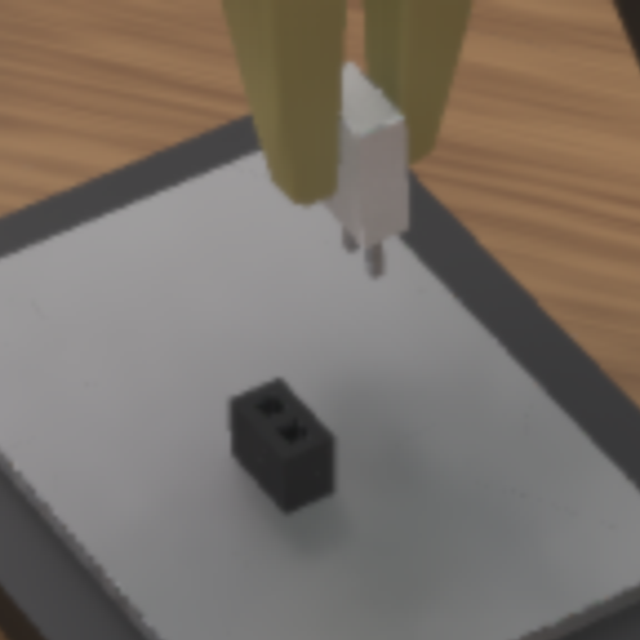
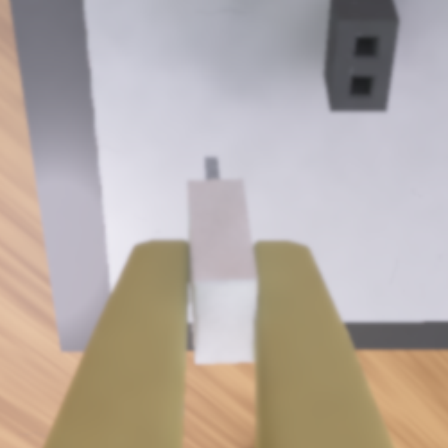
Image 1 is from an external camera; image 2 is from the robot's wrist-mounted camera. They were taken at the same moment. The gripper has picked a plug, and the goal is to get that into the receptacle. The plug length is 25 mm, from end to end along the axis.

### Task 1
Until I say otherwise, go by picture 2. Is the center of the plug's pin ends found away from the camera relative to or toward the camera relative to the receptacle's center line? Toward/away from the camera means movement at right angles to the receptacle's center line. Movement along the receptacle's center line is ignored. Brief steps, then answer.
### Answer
Picture 2: leading end at [211, 180], receptacle at [363, 67]
Picture 1: leading end at [363, 260], receptacle at [281, 418]
Let g be the gap along the axis, d the offset away from picture 2's camera, and s the offset to the right in picture 2
s ≈ -19.1 mm
In picture 2 it looks 7.9 mm out along the axis: 0.52 g + 0.85 d + 0.13 s = 7.9
In picture 1 it looks 17.7 mm out along the axis: 0.73 g + 0.53 d - 0.43 s = 17.7
Solving: g = 7.4 mm, d = 7.7 mm
So: Away
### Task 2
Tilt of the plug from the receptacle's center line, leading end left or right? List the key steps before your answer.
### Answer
Leading end at [211, 180]
20 mm back along its center line: [221, 291]
If it were straight, that would be at [212, 295]
The difference has a component of 10.1 px right
At about 9.65 px/mm, that's 10.1 / 9.65 = 1.0 mm
Its tail end leans asin(1.0 / 20) = 3° that way, so its leading end points left
So: Left
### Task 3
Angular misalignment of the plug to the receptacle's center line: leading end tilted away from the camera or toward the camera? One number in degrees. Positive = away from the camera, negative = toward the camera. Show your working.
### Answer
If it were straight, the plug would be seen about 36° from end-on
It's seen about 35° from end-on
Its tail end leans 36 - 35 = 1° toward the camera, so its leading end points away from the camera
So: 1
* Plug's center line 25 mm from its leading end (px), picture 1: [355, 98]
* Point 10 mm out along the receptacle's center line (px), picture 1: [280, 352]
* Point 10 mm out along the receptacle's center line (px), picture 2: [374, 114]
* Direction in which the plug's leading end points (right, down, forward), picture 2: [-0.06, -0.66, 0.75]
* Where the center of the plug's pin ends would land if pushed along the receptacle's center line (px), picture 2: [210, 146]
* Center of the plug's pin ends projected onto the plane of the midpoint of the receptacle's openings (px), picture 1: [364, 307]
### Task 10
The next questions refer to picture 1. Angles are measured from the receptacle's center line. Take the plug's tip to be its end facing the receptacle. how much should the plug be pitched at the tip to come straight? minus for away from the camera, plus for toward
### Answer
+3°
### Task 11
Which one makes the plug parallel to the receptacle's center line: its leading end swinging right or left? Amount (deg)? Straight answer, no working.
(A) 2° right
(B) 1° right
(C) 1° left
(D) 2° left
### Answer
D
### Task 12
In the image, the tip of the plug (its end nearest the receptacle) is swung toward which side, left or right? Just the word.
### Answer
right
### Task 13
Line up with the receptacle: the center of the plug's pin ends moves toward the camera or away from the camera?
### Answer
Toward
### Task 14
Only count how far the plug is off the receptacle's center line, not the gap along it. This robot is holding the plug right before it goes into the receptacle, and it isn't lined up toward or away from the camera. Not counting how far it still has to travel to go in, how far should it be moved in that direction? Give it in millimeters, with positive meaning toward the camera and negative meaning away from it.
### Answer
+18.4 mm
